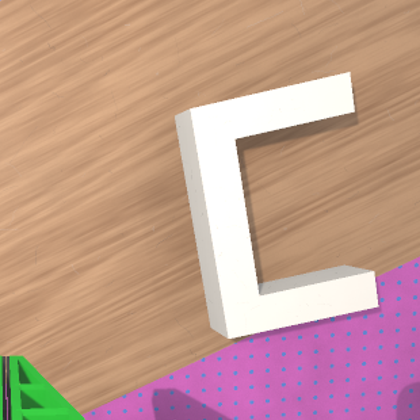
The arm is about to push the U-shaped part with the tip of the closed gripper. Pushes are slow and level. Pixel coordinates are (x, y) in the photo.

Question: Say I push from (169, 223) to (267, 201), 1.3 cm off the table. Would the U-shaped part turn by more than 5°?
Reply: Yes.
